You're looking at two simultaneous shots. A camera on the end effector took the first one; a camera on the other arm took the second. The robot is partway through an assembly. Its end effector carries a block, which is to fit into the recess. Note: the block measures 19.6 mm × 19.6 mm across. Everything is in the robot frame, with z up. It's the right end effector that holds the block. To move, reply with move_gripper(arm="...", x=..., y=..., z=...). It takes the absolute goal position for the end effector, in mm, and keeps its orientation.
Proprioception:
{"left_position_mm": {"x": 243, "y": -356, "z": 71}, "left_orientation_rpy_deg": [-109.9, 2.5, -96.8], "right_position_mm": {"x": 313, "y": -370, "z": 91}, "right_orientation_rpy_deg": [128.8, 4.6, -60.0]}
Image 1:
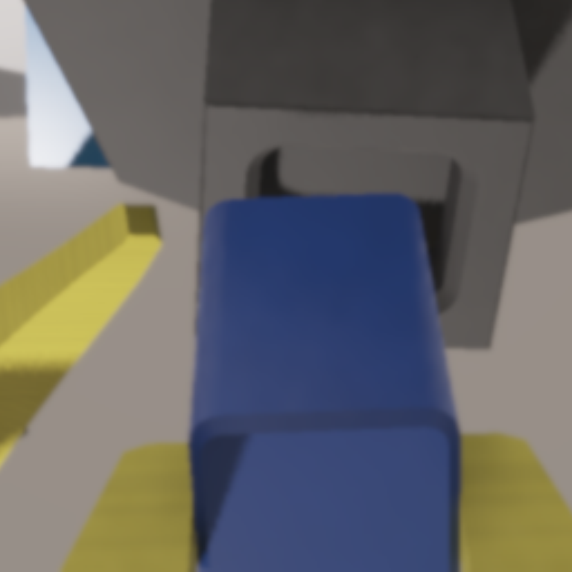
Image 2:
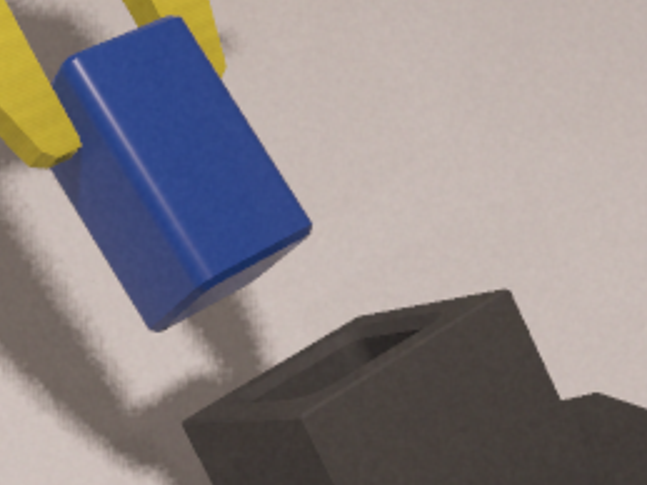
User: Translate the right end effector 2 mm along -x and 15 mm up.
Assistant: move_gripper(arm="right", x=311, y=-370, z=106)

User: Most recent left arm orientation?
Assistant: [-109.9, 2.5, -96.8]
